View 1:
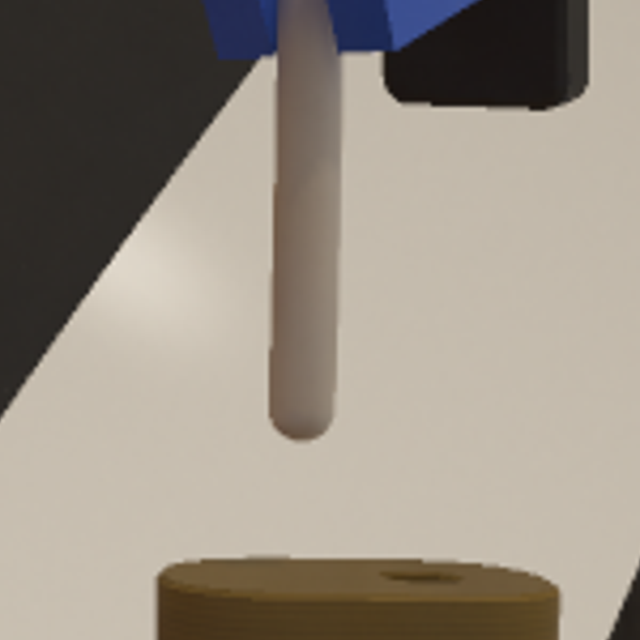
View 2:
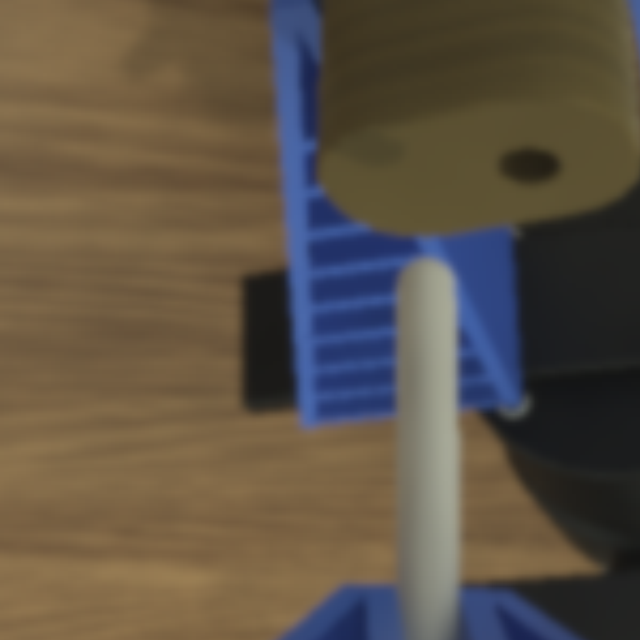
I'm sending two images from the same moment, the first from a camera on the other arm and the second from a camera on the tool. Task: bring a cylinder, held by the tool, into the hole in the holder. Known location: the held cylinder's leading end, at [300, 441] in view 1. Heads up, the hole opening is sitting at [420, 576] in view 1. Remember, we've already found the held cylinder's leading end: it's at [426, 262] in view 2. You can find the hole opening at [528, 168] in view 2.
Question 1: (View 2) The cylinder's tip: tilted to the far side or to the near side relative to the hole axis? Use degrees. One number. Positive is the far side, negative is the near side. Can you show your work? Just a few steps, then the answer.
Tip at [426, 262]
30 mm back along its center line: [427, 594]
If it were straight, that would be at [422, 598]
The difference has a component of 4.0 px to the near side
At about 3.45 px/mm, that's 4.0 / 3.45 = 1.2 mm
Its rear end leans asin(1.2 / 30) = 2° that way, so its tip points to the far side
Final answer: 2
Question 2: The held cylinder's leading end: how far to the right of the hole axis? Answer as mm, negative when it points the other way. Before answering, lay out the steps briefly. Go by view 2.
Tip at [426, 262], hole at [528, 168]
Gap along the axis ≈ 9.6 mm
Pushed straight in, it lands at [426, 169]
Its miss has a component of 102.4 px left
Scale that way ≈ 11.16 px/mm
Offset = 102.4 / 11.16 = 9.2 mm
Final answer: -9.2
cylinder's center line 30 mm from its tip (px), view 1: [310, 46]
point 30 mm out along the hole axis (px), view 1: [428, 167]
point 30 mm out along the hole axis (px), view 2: [536, 485]
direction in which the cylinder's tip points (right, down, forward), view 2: [0.05, -0.95, 0.30]
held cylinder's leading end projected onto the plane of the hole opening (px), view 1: [298, 569]
